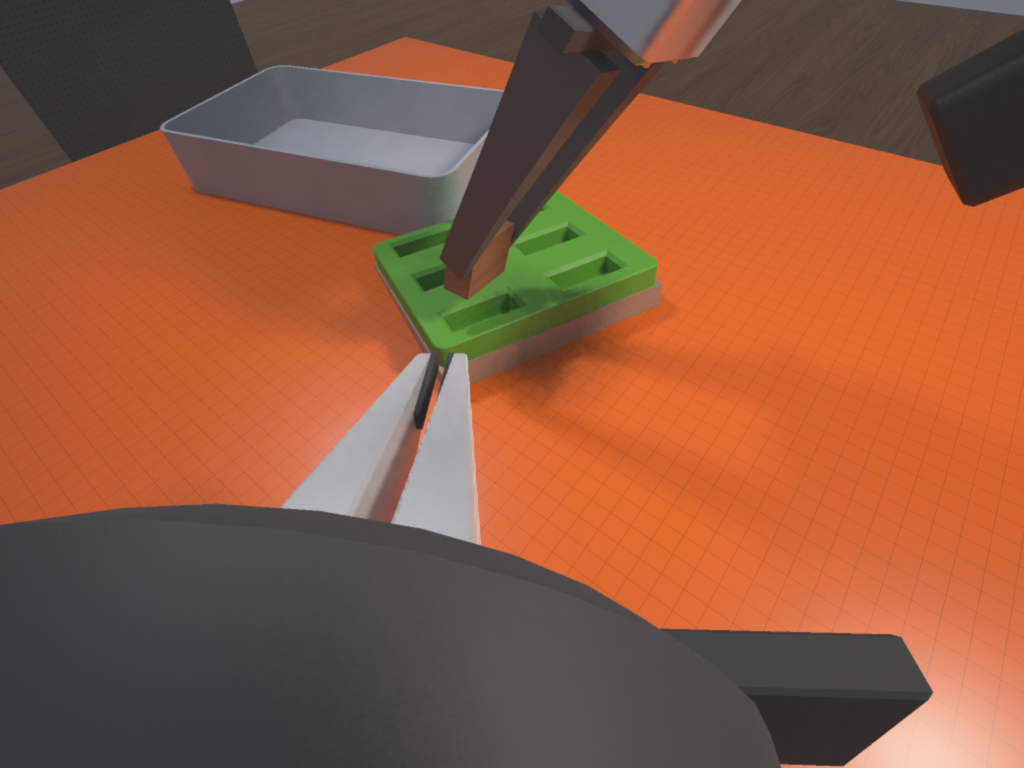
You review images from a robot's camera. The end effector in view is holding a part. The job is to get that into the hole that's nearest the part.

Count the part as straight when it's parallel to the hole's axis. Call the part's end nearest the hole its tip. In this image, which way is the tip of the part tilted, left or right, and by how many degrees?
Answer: Left, 16 degrees

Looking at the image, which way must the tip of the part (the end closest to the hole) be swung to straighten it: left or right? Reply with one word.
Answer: right

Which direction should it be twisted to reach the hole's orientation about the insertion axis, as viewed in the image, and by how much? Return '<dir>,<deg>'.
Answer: clockwise,34

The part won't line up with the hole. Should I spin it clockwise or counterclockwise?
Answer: Spin it 34° clockwise.

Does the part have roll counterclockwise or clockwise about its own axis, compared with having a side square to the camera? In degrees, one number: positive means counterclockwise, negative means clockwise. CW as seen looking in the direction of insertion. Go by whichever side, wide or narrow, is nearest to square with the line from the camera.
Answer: -26

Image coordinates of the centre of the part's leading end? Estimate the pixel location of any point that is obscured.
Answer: [475, 279]

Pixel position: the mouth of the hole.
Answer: [481, 309]

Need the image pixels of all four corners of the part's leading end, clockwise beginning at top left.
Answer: [443, 288], [482, 260], [504, 271], [467, 300]

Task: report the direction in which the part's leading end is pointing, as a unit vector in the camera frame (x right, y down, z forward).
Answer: [-0.20, 0.71, 0.67]

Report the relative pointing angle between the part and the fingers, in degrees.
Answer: 20°

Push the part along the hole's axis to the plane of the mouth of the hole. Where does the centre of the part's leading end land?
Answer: [479, 308]
